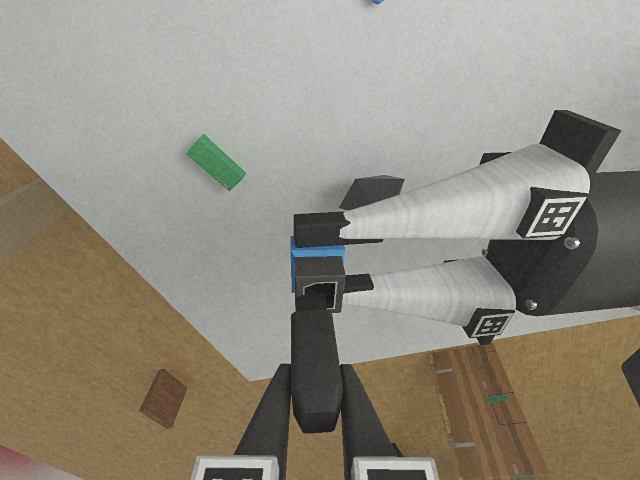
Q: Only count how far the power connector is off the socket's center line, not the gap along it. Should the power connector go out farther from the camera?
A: No
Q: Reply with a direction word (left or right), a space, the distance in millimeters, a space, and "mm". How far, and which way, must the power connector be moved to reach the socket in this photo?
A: right 4 mm
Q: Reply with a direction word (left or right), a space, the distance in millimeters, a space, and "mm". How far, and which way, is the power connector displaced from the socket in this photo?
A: left 4 mm
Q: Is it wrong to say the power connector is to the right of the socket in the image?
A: Yes
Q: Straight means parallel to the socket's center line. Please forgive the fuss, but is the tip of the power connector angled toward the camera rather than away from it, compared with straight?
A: No
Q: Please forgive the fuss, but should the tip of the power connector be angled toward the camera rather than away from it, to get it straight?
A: Yes
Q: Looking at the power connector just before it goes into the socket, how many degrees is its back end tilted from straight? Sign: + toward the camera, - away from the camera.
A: +2°
